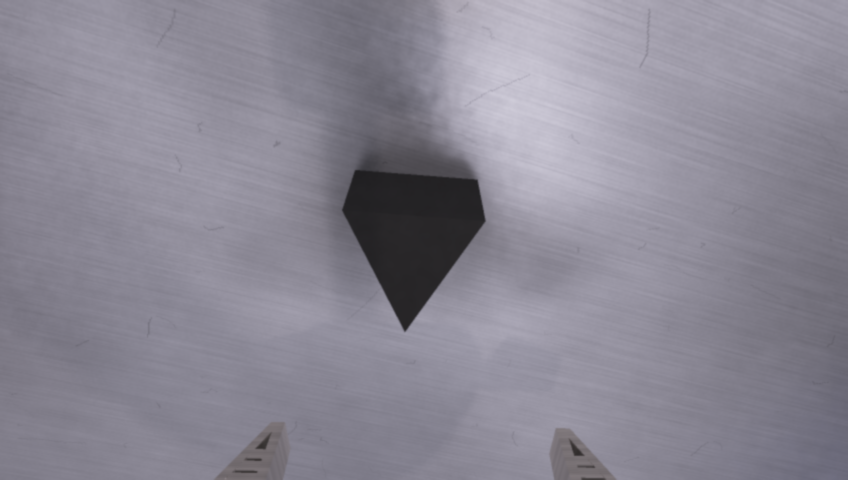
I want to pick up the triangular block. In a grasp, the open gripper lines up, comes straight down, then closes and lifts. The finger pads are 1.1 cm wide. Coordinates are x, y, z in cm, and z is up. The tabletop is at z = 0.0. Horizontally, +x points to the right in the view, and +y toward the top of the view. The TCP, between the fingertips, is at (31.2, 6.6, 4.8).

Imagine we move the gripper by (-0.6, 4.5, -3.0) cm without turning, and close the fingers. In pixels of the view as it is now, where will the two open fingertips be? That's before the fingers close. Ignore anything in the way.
(269, 235) and (531, 241)

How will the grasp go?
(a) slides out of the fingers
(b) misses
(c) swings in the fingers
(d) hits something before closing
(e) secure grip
e
